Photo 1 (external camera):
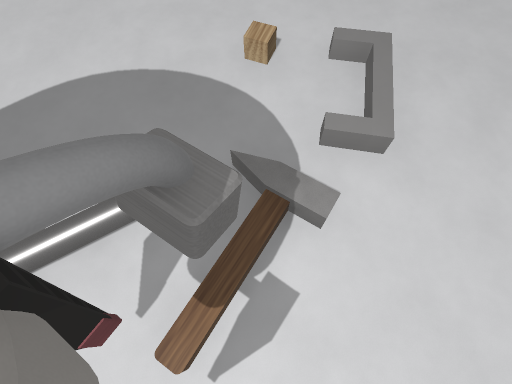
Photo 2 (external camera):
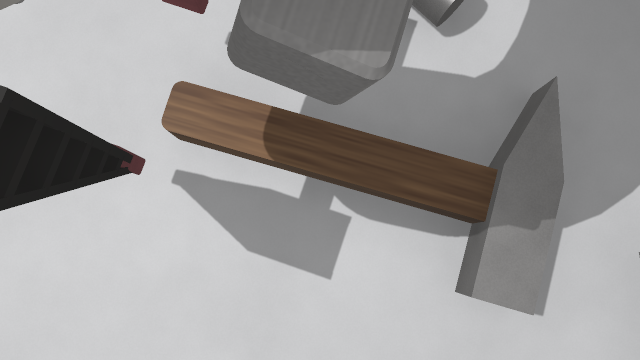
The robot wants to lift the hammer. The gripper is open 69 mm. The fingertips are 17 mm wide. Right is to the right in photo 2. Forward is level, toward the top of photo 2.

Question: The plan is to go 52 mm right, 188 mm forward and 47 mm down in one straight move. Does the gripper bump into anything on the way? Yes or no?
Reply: Yes
